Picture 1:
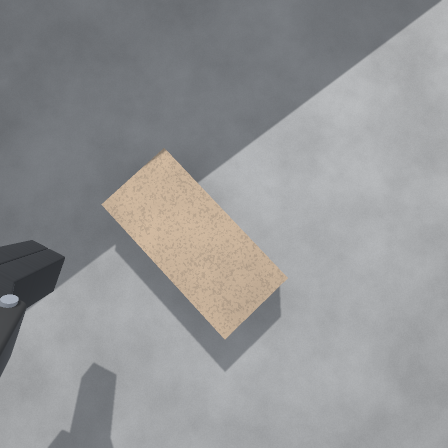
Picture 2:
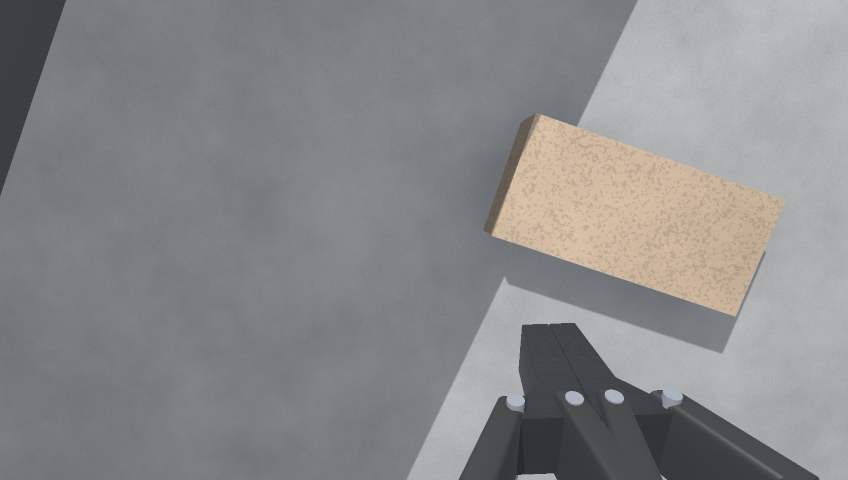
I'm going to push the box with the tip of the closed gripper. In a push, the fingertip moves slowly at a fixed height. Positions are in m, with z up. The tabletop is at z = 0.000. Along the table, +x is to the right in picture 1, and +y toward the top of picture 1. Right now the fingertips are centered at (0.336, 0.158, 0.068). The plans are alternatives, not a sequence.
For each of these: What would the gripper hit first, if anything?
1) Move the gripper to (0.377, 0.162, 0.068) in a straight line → Nothing
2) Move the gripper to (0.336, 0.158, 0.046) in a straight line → Nothing
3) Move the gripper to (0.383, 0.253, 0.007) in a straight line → The box
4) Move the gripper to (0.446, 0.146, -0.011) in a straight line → The box
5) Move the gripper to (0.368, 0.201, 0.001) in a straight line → The box
